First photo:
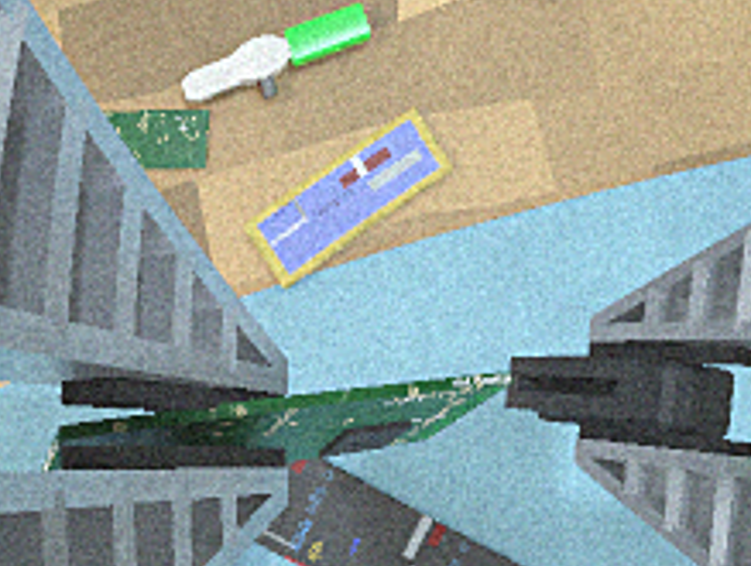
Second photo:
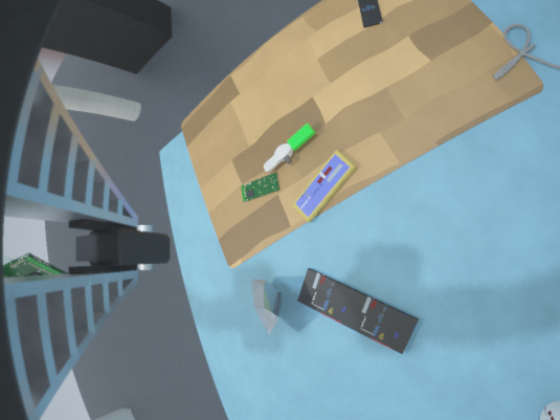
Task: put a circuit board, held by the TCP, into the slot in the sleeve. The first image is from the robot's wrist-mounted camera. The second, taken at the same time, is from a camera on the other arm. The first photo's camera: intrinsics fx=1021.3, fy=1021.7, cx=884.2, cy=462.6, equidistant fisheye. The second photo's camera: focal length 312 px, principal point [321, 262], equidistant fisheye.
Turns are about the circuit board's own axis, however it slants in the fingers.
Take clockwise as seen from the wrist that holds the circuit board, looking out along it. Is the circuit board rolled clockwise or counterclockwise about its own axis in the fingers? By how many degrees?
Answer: 17° counterclockwise
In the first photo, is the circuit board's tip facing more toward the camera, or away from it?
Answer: Away
